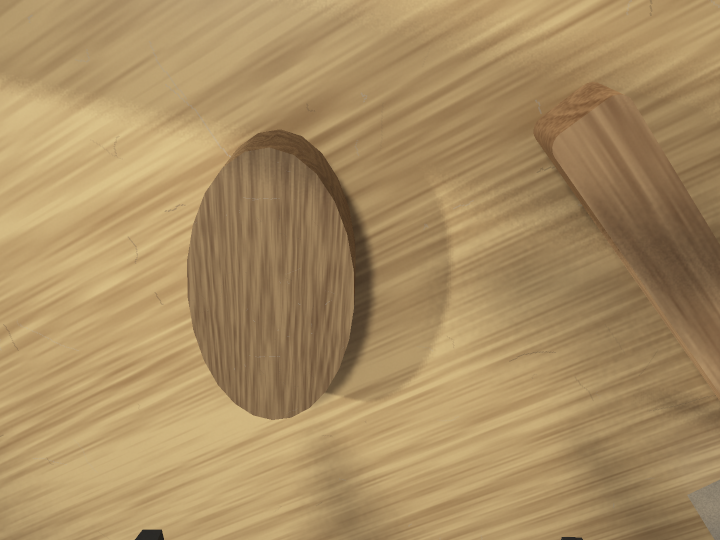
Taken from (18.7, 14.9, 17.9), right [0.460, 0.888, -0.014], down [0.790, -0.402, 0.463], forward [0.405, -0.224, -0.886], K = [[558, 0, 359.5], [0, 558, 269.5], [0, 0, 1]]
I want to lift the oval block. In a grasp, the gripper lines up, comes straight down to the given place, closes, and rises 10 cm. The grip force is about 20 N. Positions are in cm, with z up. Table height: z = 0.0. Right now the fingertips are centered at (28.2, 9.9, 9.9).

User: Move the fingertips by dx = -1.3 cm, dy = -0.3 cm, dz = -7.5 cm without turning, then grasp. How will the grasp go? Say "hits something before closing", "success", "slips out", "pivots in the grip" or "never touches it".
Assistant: never touches it
